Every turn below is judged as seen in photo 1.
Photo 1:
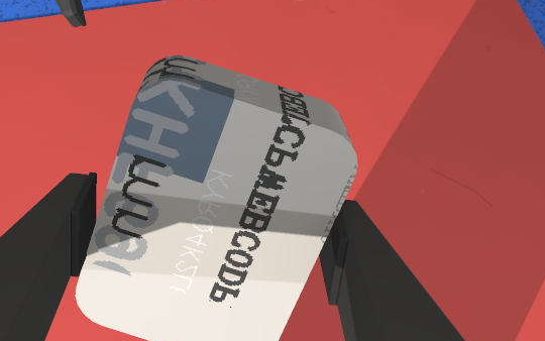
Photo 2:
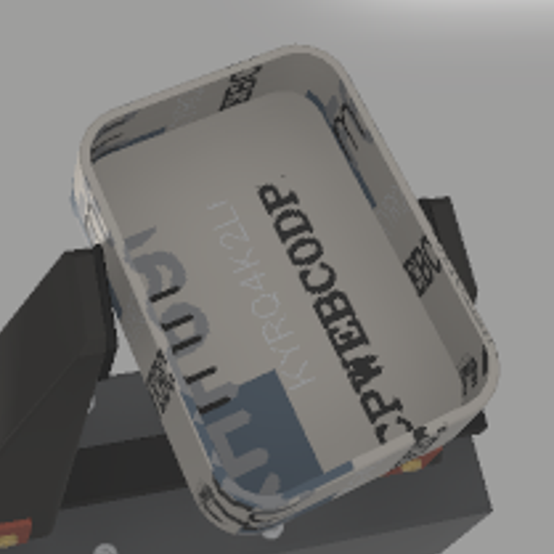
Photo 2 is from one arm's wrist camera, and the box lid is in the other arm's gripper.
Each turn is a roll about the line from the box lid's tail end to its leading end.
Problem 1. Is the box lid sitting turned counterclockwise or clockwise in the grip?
Clockwise
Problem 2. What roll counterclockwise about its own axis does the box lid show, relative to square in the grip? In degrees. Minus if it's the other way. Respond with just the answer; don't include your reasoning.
-14
